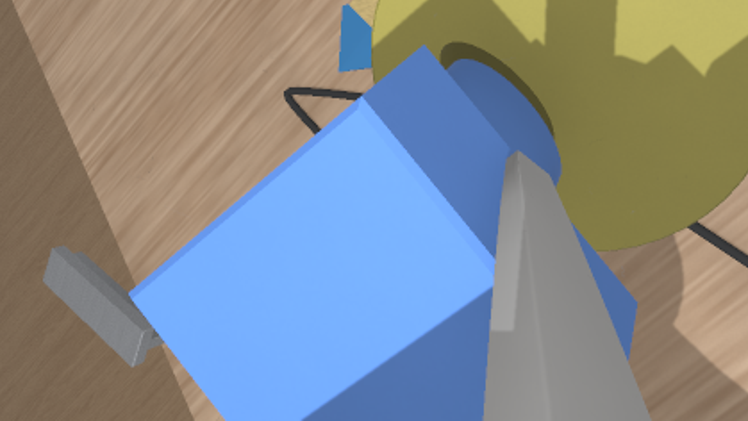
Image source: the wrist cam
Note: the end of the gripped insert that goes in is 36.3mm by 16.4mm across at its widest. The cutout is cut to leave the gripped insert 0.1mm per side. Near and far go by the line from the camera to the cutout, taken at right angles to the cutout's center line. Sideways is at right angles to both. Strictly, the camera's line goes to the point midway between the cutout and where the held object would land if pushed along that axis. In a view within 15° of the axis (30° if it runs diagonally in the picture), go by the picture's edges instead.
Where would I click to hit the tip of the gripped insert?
(504, 122)
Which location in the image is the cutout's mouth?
(497, 98)
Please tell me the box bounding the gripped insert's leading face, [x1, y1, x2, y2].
[448, 59, 561, 186]
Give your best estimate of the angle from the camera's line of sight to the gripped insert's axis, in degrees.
26
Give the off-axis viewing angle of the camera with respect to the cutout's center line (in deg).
28
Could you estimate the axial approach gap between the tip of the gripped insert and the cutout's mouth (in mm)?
11.3
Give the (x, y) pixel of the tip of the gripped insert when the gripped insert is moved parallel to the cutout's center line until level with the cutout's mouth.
(512, 101)
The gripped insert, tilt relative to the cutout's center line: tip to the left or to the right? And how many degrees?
5° right
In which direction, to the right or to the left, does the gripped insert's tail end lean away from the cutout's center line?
Left
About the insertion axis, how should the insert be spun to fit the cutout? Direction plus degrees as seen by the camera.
CCW 3°
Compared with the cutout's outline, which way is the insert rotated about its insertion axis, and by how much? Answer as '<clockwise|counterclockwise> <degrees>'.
clockwise 3
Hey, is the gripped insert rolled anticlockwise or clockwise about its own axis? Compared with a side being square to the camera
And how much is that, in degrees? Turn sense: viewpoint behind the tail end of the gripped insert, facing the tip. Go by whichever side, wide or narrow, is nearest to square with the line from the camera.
17° clockwise
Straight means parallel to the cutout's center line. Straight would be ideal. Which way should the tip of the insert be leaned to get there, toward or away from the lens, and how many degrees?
Toward the lens, 4°
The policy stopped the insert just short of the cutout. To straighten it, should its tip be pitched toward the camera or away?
Its tip should be pitched toward the camera.
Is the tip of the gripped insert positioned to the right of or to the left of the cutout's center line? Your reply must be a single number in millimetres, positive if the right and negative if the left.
3.8
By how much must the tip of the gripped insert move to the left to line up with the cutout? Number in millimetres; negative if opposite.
3.8
